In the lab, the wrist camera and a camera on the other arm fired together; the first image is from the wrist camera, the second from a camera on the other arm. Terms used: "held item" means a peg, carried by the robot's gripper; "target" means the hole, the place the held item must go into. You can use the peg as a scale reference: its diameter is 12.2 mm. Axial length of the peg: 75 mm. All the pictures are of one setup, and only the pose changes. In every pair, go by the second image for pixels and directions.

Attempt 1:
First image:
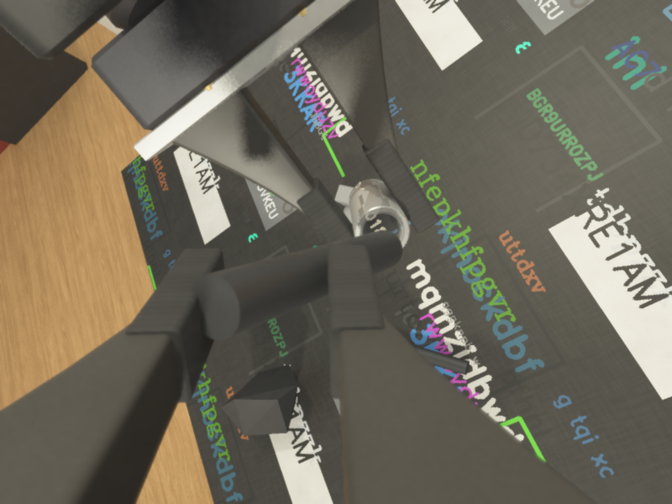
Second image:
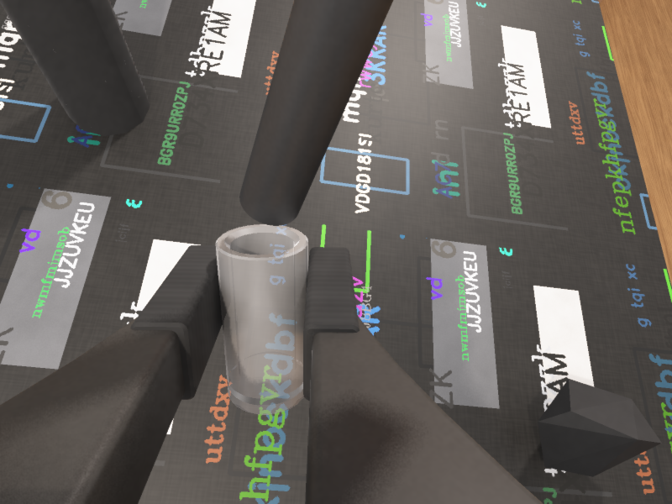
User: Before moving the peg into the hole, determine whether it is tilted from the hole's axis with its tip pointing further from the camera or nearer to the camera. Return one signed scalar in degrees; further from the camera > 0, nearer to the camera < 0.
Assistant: +30.7
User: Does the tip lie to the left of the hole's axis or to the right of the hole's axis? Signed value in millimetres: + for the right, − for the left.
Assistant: +1.8
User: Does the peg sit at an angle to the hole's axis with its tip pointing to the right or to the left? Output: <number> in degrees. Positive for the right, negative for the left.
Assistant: -14.5
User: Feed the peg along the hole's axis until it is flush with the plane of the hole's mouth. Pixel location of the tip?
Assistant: [271, 235]
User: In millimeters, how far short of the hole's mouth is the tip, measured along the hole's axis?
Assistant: 7.3 mm

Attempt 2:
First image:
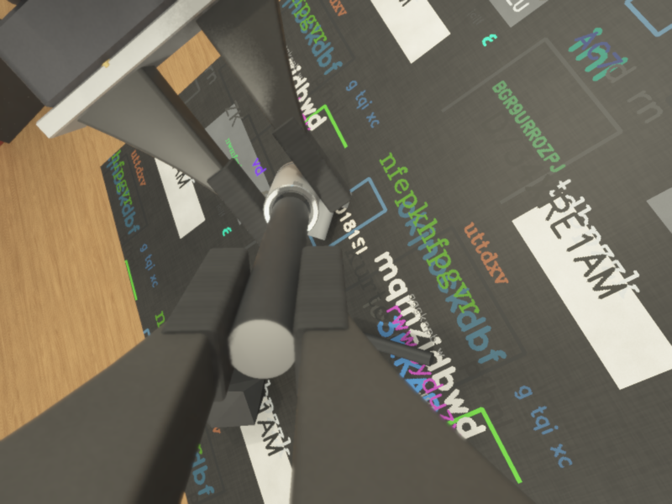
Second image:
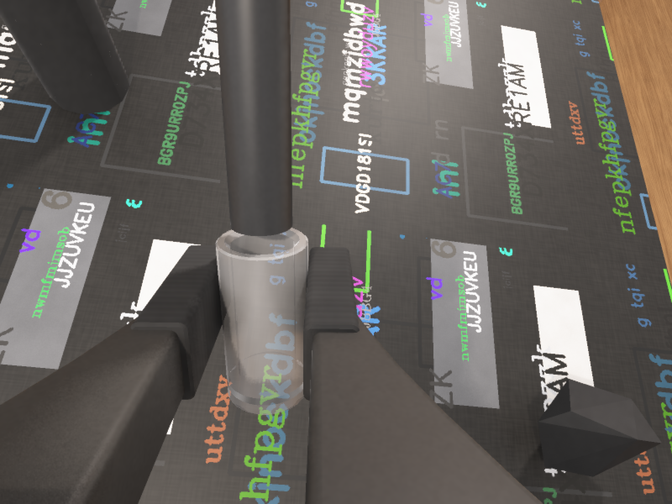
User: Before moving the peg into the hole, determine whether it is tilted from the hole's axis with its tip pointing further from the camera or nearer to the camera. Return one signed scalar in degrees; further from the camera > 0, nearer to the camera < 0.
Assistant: 0.0
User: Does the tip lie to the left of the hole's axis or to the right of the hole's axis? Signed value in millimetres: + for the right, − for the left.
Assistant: 0.0
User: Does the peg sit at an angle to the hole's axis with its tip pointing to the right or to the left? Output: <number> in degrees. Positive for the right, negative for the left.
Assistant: 0.0
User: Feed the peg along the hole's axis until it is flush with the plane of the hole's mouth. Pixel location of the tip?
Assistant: [262, 239]
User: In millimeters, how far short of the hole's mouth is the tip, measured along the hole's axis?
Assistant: 3.2 mm
